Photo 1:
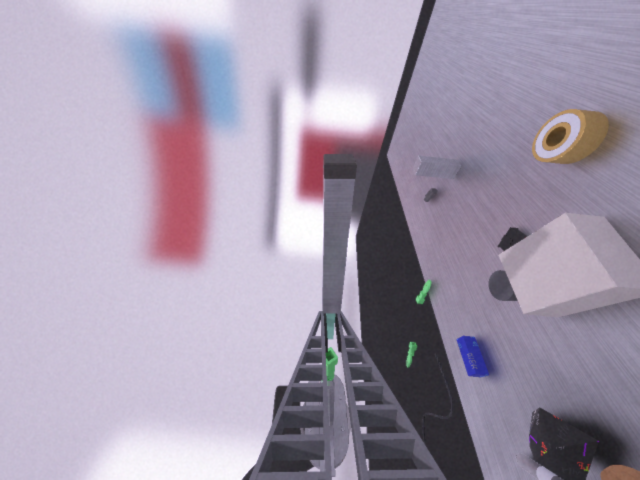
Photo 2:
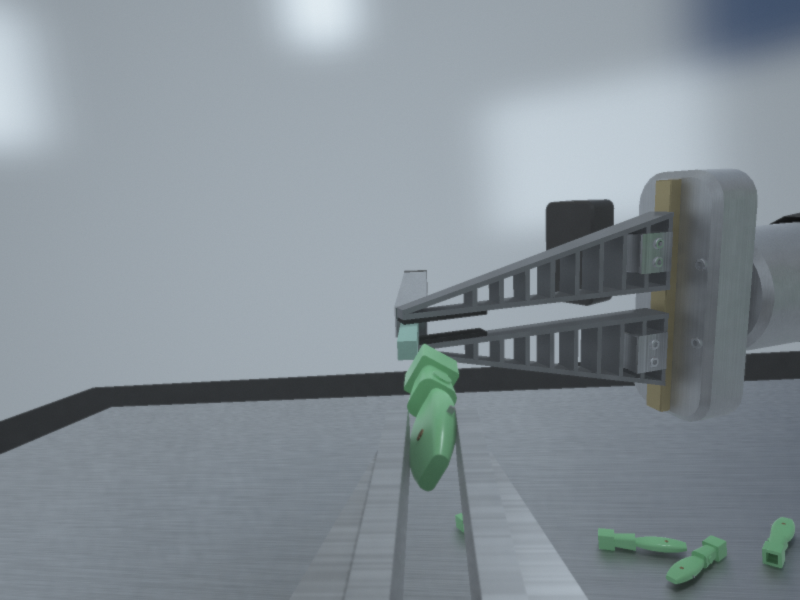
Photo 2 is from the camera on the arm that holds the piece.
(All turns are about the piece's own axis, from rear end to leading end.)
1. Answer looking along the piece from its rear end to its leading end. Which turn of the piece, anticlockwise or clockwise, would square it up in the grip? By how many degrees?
31° anticlockwise
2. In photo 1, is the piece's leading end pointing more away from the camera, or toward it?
Toward
